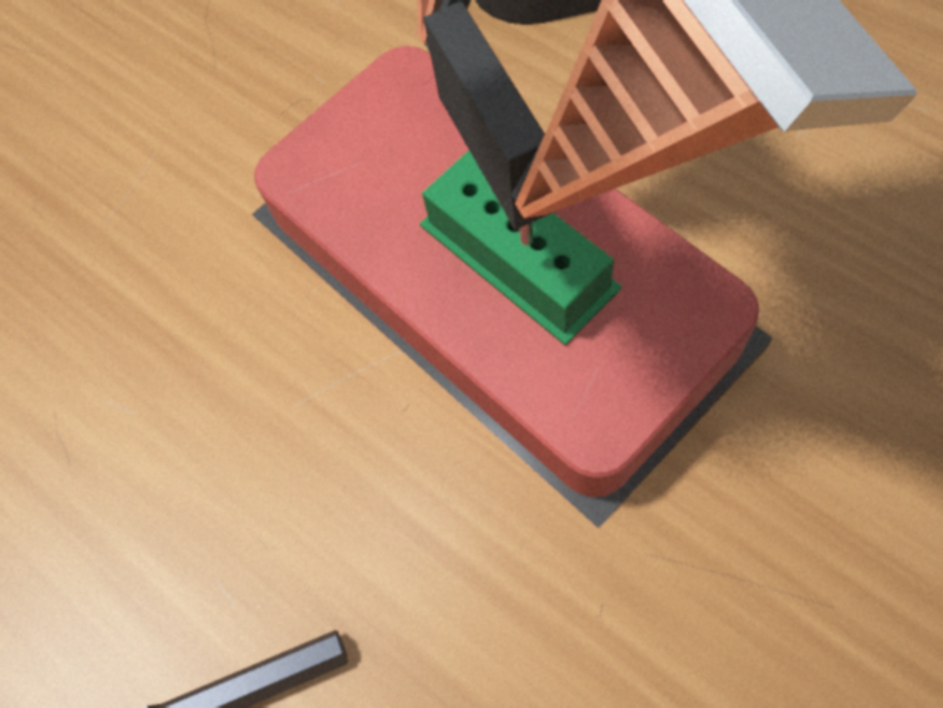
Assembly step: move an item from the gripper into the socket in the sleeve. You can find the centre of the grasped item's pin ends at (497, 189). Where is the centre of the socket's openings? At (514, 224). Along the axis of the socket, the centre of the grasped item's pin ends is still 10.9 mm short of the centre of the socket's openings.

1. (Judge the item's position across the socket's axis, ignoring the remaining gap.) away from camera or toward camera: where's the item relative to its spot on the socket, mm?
away from camera, 3.8 mm
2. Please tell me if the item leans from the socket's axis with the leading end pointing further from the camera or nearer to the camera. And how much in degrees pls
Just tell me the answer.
0°
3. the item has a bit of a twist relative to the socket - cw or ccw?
cw
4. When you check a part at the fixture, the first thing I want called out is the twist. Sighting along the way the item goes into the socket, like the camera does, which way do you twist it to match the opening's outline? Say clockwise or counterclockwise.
counterclockwise
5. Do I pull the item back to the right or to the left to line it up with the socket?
right
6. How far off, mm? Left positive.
3.3 mm
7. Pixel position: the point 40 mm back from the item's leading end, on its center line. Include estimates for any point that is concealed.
(483, 77)
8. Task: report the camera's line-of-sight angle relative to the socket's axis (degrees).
31°
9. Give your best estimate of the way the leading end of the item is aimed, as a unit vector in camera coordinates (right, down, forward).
[0.10, 0.38, 0.92]
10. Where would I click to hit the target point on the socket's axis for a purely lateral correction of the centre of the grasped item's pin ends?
(512, 200)
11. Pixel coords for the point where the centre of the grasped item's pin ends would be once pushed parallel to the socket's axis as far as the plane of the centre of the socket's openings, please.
(500, 212)
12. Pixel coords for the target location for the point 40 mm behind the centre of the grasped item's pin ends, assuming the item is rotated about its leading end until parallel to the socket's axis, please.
(483, 77)
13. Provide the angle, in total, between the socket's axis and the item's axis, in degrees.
0°
